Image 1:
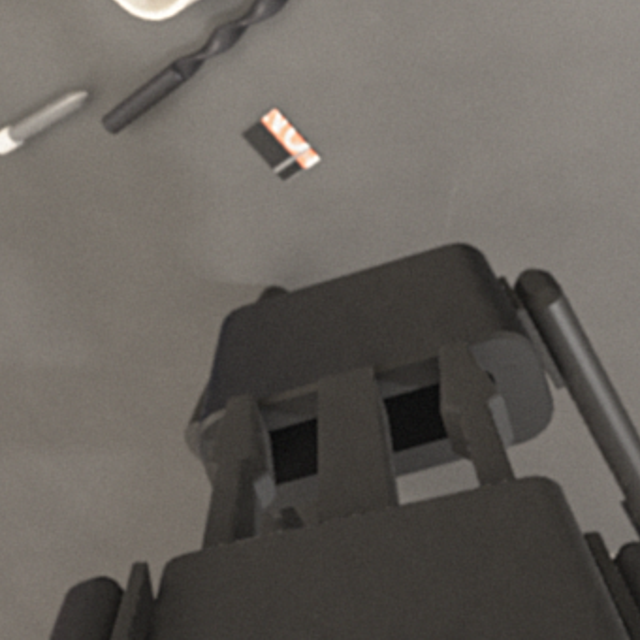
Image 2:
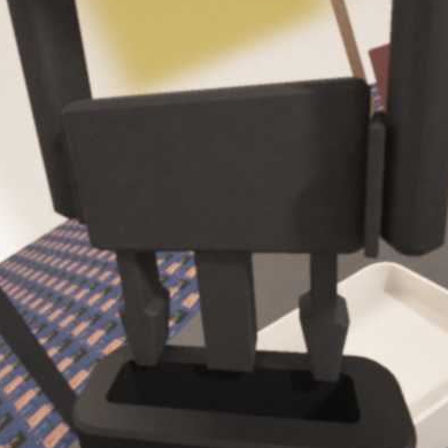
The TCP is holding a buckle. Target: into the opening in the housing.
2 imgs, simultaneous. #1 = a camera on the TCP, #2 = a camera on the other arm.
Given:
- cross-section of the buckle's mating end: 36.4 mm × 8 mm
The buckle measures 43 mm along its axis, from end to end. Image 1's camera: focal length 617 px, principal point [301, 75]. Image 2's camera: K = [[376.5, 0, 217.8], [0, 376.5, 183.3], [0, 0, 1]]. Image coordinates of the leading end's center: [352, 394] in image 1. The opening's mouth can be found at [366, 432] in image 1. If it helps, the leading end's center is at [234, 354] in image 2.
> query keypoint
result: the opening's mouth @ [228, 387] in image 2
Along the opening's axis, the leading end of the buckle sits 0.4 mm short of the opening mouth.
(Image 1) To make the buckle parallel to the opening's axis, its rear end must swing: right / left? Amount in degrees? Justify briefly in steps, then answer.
Leading end at [352, 394]
20 mm back along its center line: [363, 536]
If it were straight, that would be at [366, 536]
The difference has a component of 2.4 px left
At about 9.8 px/mm, that's 2.4 / 9.8 = 0.2 mm
Its rear end leans asin(0.2 / 20) = 1° that way, so its leading end points right
Answer: Right, 1°

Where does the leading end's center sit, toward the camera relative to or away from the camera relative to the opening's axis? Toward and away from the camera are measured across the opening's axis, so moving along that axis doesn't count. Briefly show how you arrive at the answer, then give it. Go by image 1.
Image 1: leading end at [352, 394], opening at [366, 432]
Image 2: leading end at [234, 354], opening at [228, 387]
Let g be the gap along the axis, d the offset away from image 1's camera, and s the offset to the right in image 1
s ≈ -1.3 mm
In image 1 it looks -4.5 mm out along the axis: 0.68 g + 0.73 d + 0.01 s = -4.5
In image 2 it looks 4.8 mm out along the axis: 0.7 g - 0.65 d - 0.3 s = 4.8
Solving: g = 0.3 mm, d = -6.4 mm
Answer: Toward

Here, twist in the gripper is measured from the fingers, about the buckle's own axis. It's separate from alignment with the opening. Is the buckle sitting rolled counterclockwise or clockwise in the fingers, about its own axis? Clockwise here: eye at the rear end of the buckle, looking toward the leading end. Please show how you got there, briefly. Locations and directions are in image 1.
Across its leading end, its midline runs from [236, 422] to [472, 365]
Square in the fingers, that would run from [230, 402] to [475, 386]
So it's rolled about 11° counterclockwise
Answer: Counterclockwise

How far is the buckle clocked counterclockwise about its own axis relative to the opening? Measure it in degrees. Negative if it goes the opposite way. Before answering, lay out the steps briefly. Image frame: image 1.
Across its leading end, its midline runs from [236, 422] to [472, 365]
Matched to the opening, that would run from [237, 426] to [471, 361]
So it's rolled about 2° clockwise
Answer: -2
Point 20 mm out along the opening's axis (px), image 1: [383, 581]
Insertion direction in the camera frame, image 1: [0.01, -0.22, 0.98]
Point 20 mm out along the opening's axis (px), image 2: [217, 271]
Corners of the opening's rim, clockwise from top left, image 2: [125, 358], [351, 373], [362, 425], [101, 402]
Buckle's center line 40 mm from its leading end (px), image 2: [210, 116]
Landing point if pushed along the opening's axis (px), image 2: [234, 356]
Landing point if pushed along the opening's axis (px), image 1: [352, 392]

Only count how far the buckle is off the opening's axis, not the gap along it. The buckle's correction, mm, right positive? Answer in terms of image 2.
-1.4 mm
